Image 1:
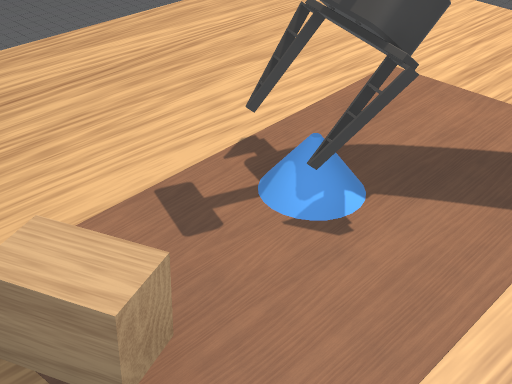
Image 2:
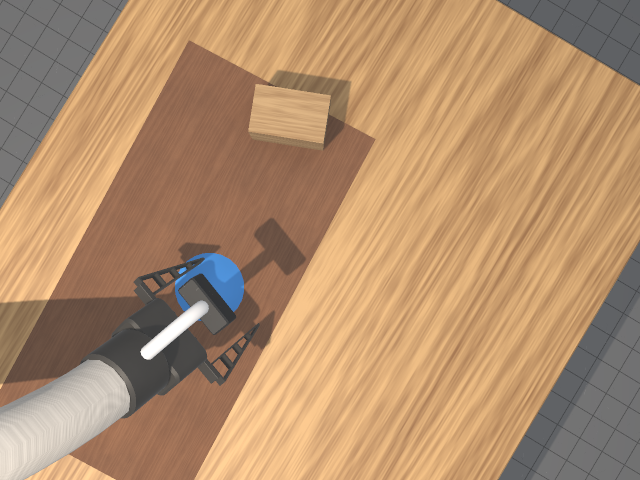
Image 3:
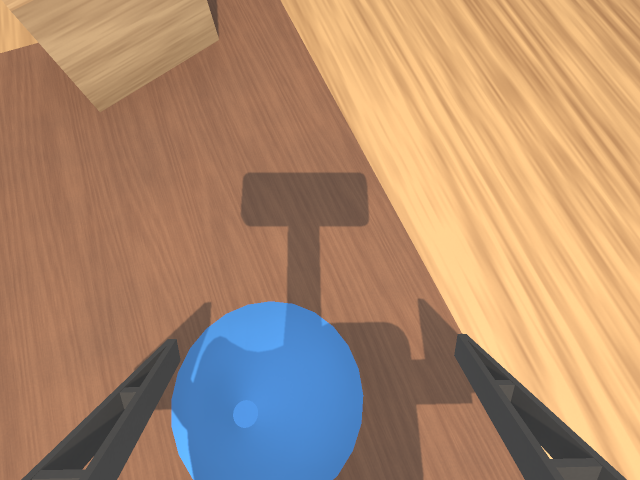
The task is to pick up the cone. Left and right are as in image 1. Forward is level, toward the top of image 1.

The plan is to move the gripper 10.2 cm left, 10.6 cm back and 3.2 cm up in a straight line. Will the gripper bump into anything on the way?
No
